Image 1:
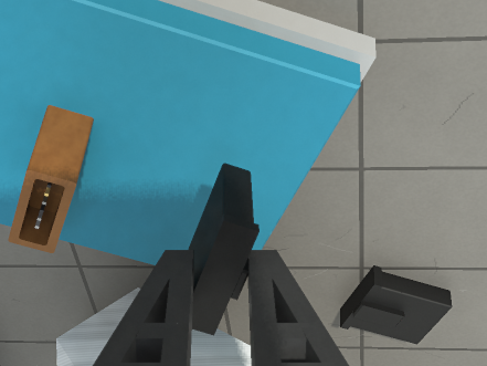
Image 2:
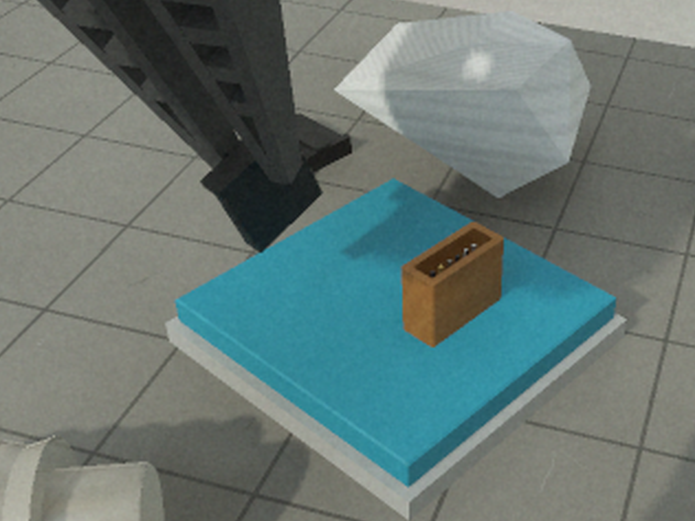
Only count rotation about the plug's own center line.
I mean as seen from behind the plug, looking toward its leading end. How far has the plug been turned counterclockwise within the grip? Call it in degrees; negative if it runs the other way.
-20
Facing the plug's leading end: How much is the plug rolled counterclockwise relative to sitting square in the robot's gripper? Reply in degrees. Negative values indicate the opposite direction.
20
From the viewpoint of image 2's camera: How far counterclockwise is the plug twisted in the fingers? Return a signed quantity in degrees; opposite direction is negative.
-20
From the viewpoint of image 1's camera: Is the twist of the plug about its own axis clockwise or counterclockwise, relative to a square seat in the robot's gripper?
Clockwise
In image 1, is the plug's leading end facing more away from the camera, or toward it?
Away
